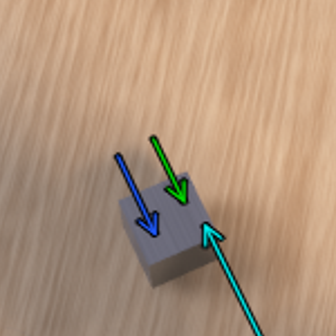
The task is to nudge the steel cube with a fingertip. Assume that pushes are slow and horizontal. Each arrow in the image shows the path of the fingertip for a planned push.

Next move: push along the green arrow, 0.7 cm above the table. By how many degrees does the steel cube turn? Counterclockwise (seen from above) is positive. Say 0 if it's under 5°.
-28
